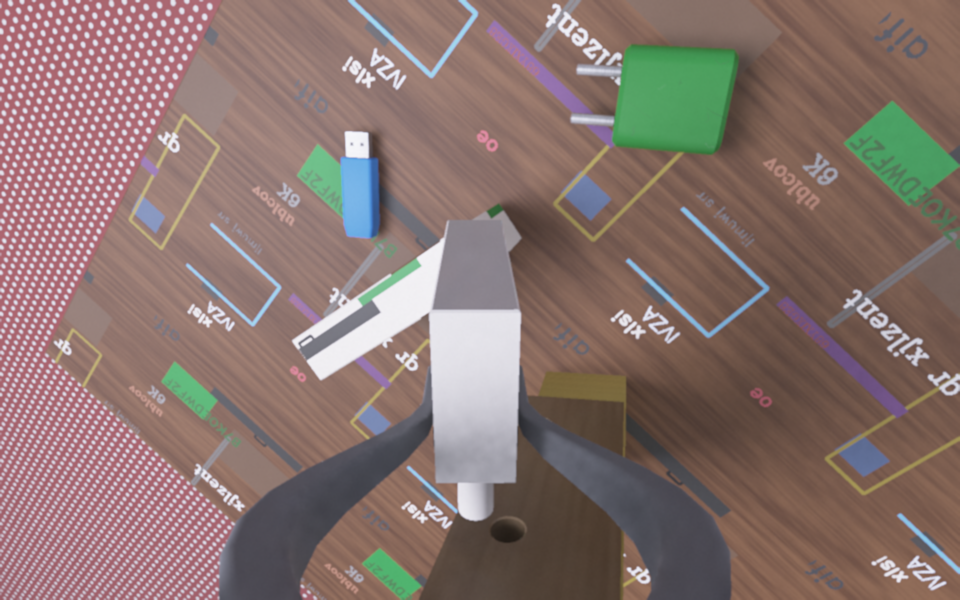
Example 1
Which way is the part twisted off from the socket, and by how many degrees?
Counterclockwise, 15°
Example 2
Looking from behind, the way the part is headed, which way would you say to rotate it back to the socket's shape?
Clockwise.
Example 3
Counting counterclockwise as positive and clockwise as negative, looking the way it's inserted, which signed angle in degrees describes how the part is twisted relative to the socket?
15°
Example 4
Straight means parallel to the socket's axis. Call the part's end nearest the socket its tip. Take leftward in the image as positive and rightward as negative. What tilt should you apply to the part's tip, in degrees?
-3°
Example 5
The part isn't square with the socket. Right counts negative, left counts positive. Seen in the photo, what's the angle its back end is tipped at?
-3°
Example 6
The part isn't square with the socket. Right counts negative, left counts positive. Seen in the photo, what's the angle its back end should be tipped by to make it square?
3°
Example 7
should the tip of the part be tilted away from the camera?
no
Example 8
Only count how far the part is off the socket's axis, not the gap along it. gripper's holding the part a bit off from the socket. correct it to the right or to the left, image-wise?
to the right
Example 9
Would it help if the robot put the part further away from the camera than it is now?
Yes
